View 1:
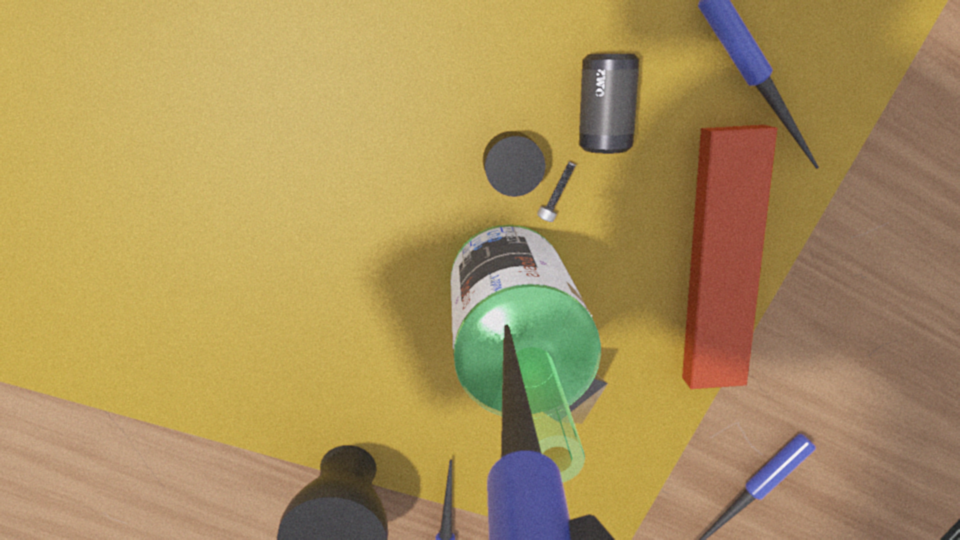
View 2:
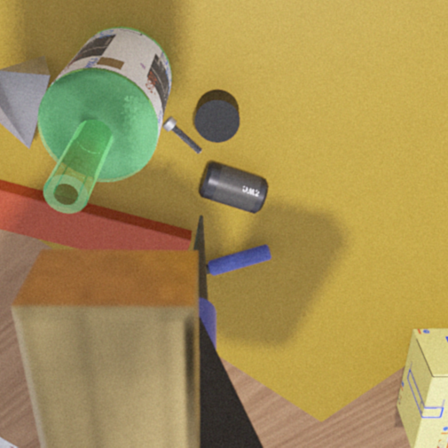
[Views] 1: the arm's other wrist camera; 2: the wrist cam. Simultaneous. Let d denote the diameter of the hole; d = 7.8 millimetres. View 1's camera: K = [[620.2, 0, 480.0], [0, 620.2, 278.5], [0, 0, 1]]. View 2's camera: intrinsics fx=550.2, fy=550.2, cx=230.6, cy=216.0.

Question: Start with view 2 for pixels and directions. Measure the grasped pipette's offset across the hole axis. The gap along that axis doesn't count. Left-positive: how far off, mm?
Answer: -41.4 mm
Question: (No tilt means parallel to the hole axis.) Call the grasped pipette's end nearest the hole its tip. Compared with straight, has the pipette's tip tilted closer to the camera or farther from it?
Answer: Farther from the camera.
